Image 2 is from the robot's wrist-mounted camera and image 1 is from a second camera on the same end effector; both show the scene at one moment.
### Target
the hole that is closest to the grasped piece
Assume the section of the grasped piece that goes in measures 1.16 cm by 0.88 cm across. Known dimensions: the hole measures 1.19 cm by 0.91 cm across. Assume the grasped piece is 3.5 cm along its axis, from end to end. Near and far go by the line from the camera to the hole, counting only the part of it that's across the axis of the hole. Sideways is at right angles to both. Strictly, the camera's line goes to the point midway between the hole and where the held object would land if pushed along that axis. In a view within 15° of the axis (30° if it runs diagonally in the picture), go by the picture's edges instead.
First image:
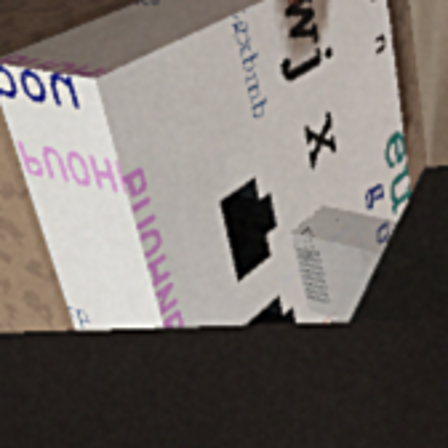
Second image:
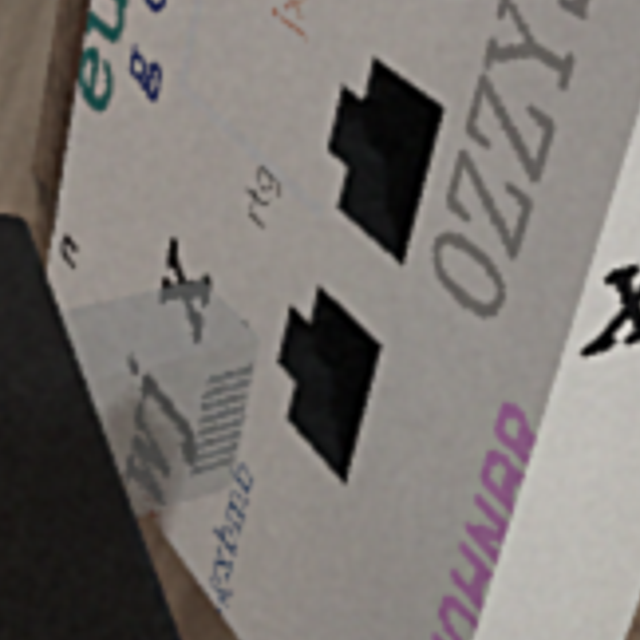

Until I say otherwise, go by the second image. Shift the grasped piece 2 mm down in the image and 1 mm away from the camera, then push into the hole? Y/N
No. Turn the grasped piece 2.2° clockwise, as seen from its rear end. Then make that move, and push it straight in.
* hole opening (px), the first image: [246, 229]
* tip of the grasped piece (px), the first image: [314, 257]
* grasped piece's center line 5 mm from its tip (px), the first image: [347, 265]
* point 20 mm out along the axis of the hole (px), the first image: [379, 258]
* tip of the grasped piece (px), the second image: [219, 381]
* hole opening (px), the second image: [331, 383]
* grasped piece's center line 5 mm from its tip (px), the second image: [157, 398]
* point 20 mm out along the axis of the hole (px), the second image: [85, 448]
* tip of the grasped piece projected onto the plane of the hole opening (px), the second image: [334, 352]
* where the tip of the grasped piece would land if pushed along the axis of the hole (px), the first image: [252, 243]
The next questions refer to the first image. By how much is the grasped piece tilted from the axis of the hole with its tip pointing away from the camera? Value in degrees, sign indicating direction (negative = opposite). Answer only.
0.9
